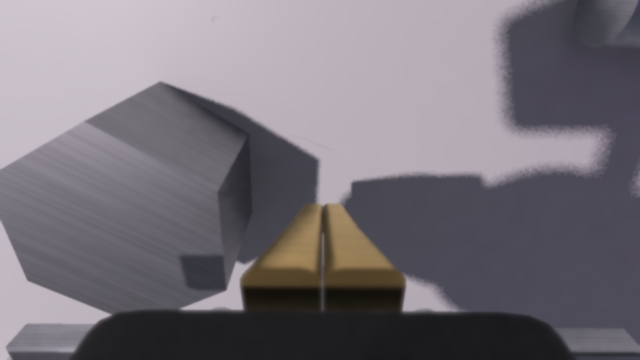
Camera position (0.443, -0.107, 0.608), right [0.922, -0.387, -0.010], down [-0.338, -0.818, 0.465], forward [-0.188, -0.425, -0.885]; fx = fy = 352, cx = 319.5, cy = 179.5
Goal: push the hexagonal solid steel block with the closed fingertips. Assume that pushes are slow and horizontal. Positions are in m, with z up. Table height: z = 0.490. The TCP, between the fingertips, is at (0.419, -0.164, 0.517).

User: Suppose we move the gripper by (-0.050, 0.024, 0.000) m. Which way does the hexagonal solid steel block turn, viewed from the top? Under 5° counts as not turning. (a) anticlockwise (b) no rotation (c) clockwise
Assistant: b
